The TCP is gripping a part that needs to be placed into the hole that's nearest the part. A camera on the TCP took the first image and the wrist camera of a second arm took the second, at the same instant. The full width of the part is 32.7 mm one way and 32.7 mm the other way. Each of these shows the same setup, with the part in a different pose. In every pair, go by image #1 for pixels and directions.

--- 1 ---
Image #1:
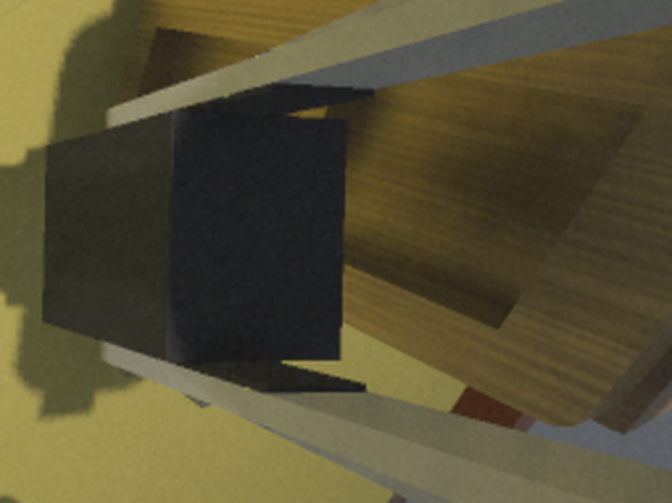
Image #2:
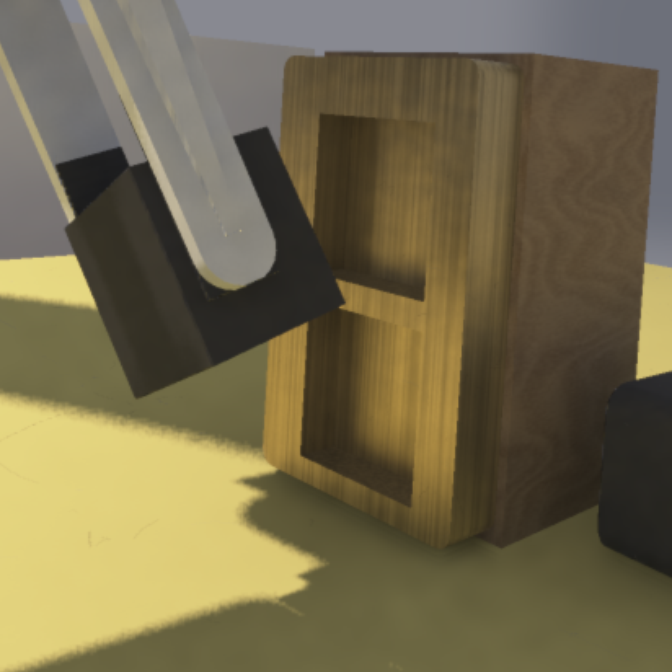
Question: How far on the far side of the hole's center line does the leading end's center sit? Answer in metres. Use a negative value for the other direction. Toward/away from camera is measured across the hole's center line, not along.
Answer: 0.0087

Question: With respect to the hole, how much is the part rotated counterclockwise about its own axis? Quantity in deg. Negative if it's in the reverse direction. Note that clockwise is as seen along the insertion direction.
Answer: 26

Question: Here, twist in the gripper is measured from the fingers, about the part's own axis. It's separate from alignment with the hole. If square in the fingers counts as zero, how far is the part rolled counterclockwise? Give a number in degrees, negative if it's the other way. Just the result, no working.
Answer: 0

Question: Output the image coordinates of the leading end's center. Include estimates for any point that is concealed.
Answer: (244, 237)

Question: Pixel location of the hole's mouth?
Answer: (418, 184)

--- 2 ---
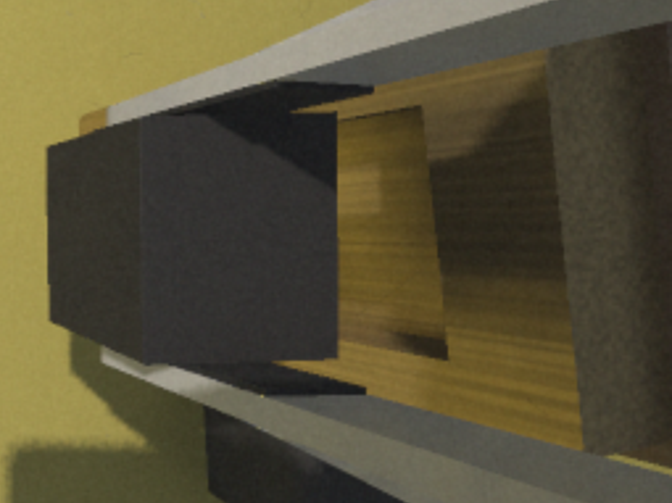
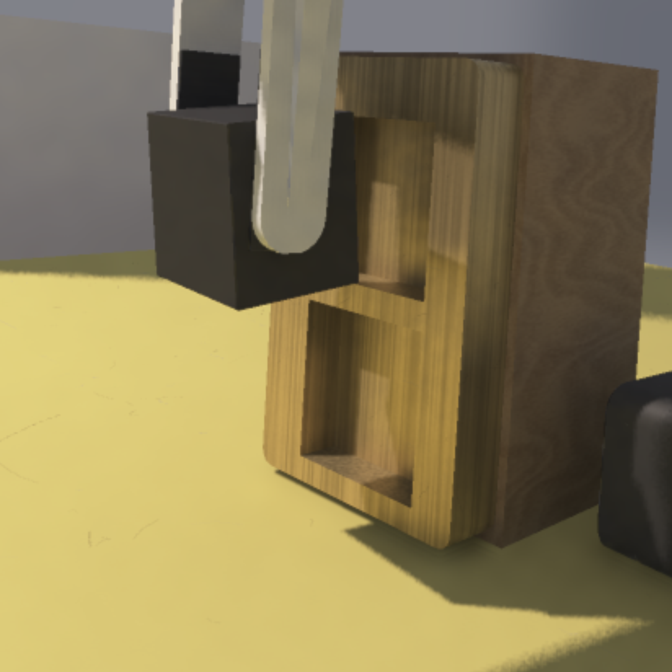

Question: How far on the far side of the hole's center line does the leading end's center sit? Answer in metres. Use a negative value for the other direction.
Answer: -0.0034

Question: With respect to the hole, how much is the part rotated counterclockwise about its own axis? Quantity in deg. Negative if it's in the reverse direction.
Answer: 0

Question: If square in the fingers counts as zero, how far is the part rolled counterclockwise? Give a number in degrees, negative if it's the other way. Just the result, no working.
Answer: -1

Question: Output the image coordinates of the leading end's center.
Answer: (249, 232)

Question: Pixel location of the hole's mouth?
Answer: (312, 232)

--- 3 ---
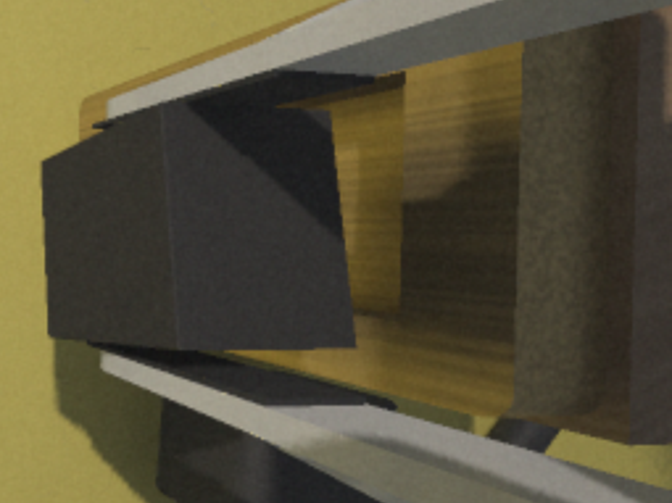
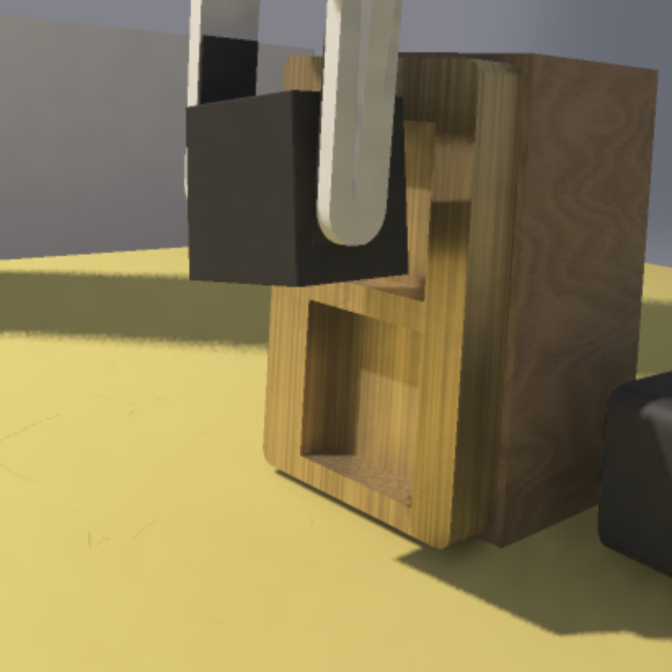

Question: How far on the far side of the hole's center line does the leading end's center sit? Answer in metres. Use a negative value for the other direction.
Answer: -0.0042

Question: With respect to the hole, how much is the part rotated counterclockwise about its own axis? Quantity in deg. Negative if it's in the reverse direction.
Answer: 8

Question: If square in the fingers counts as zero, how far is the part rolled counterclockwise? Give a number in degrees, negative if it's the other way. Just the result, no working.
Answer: 8

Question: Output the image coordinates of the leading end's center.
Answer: (244, 240)

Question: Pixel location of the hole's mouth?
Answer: (287, 201)

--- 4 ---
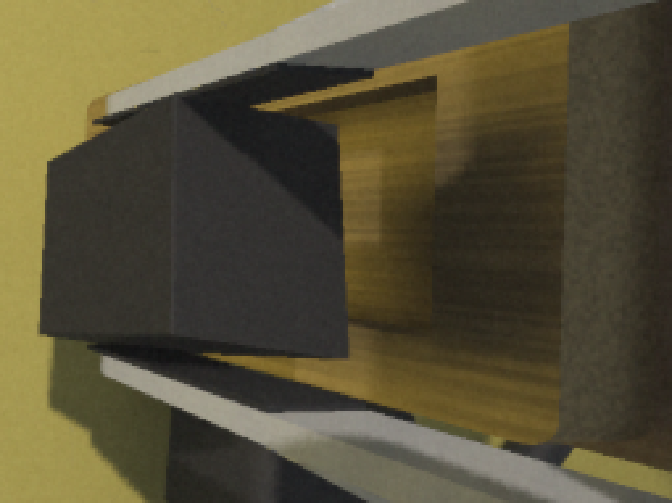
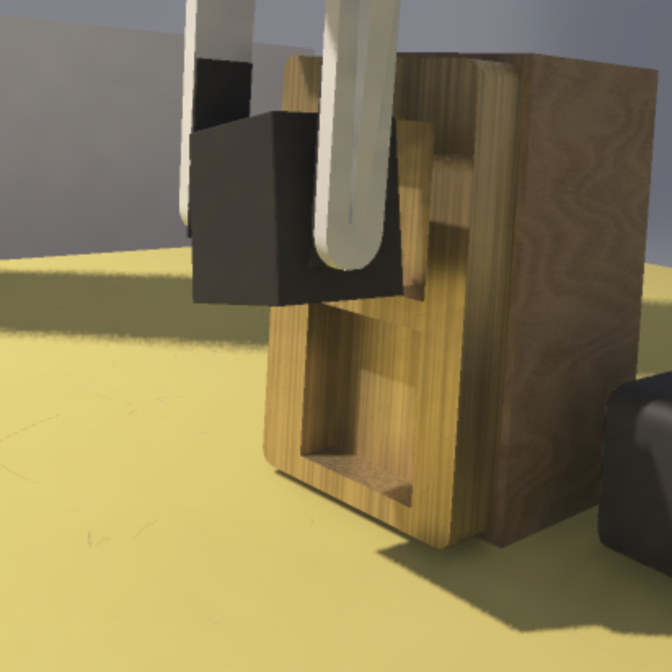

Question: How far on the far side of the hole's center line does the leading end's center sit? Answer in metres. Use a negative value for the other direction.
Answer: 0.0003

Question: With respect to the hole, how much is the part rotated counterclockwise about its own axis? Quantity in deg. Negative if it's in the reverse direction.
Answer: 10

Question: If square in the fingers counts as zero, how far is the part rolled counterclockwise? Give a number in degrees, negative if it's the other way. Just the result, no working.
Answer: 10

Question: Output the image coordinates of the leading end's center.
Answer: (243, 254)

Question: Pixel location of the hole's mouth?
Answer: (308, 210)

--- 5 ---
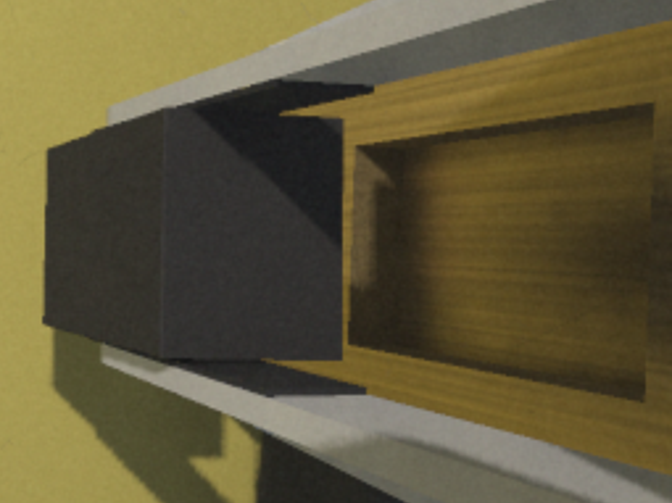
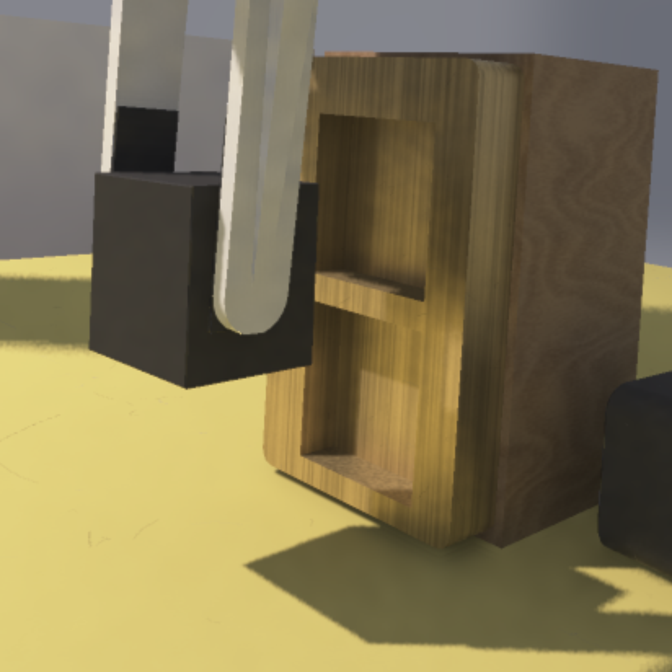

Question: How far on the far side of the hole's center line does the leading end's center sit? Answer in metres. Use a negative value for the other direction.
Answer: 0.0107

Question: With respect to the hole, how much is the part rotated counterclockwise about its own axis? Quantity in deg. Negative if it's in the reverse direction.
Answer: 2

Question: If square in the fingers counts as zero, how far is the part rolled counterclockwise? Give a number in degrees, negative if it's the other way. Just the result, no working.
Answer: 2

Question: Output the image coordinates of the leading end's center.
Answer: (245, 240)

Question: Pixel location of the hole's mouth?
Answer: (470, 248)
